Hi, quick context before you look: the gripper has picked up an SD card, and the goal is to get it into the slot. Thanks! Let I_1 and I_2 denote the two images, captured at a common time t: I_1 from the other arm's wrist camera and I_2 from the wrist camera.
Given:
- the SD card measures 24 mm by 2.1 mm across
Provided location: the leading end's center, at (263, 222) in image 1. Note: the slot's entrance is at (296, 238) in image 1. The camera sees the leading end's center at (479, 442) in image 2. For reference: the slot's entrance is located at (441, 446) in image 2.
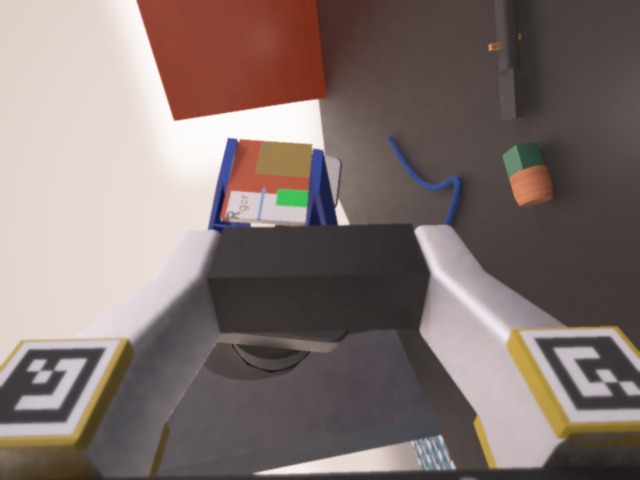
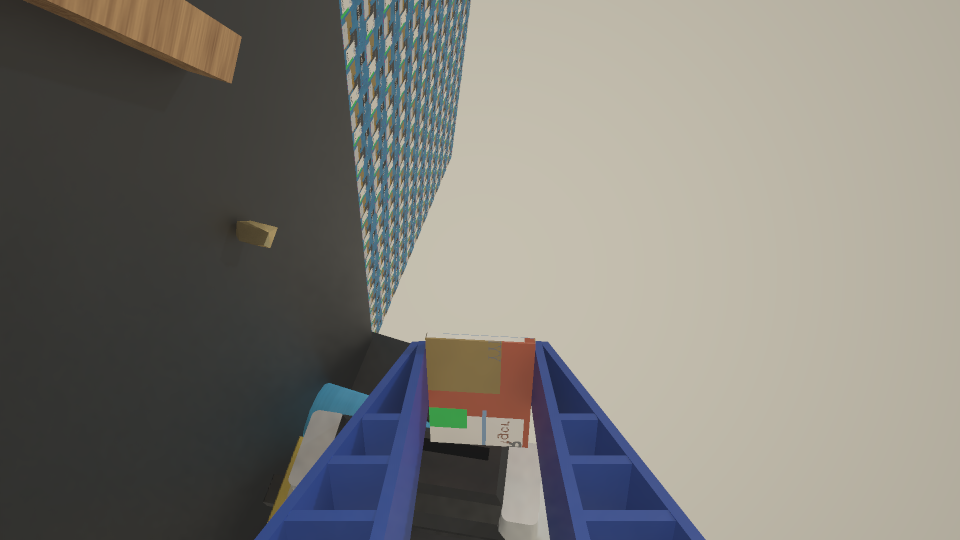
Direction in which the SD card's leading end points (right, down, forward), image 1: [-0.06, 0.84, -0.54]
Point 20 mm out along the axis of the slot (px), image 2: (439, 416)
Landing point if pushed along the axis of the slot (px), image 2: (478, 455)

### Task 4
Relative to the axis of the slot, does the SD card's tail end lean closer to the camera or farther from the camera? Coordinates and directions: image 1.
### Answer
Closer

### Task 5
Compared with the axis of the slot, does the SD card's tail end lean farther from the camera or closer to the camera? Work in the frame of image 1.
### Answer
Closer
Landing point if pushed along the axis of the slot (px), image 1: (259, 241)
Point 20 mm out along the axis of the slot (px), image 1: (298, 201)

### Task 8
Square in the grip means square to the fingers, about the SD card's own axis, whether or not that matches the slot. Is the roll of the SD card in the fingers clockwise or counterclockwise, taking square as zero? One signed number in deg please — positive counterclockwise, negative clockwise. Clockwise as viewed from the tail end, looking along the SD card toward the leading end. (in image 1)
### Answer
-4

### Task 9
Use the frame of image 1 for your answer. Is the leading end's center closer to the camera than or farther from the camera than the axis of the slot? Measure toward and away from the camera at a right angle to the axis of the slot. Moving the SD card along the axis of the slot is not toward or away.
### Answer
Farther

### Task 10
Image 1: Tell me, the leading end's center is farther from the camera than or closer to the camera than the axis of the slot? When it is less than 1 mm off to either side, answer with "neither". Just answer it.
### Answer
Farther
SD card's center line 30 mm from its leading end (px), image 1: (275, 147)
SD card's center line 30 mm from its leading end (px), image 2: (480, 345)

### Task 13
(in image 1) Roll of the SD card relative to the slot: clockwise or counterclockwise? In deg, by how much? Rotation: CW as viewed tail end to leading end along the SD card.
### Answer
Counterclockwise, 4°

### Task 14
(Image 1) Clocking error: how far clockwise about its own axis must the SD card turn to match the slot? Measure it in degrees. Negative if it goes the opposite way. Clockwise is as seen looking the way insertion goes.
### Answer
4
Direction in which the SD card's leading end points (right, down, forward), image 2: [-0.01, 0.87, 0.48]

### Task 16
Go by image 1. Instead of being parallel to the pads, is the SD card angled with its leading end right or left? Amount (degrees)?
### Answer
Right, 1°
